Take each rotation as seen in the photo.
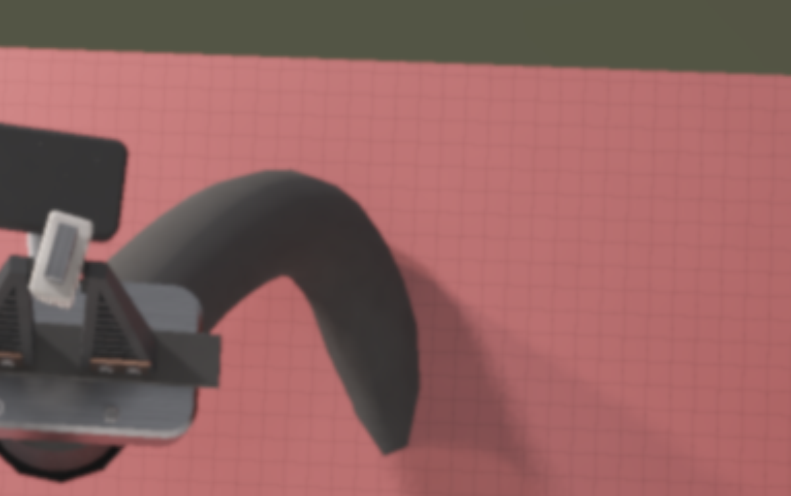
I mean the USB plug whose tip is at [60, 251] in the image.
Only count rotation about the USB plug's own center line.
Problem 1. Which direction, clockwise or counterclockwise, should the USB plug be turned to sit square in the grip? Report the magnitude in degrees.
counterclockwise, 12 deg
